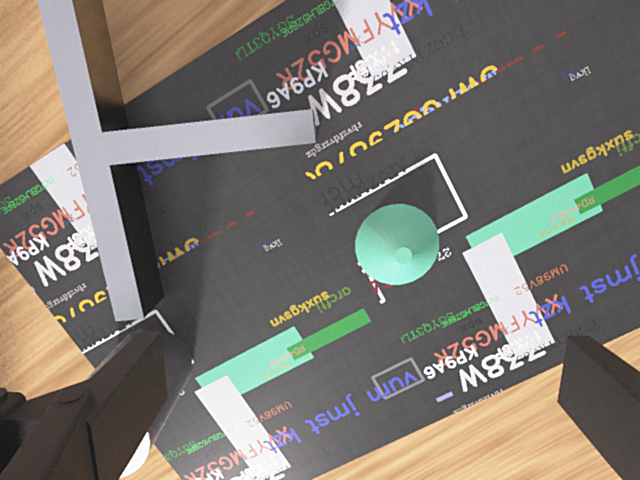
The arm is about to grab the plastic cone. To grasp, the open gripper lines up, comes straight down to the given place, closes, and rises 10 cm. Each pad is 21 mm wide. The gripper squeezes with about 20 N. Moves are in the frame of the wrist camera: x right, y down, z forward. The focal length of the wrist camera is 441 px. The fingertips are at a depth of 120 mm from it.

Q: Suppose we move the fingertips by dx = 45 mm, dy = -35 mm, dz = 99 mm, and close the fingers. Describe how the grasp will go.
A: It slips out of the fingers as they lift.

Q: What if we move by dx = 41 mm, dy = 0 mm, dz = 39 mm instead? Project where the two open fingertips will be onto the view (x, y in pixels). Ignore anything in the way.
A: (317, 334) and (617, 337)

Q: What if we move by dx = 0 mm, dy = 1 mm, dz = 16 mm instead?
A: (182, 353) and (533, 357)

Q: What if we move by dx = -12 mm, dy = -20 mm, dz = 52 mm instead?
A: (180, 277) and (456, 279)

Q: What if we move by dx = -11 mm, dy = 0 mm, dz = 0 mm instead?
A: (126, 365) and (523, 369)

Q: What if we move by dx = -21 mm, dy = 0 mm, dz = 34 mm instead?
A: (139, 338) and (448, 341)
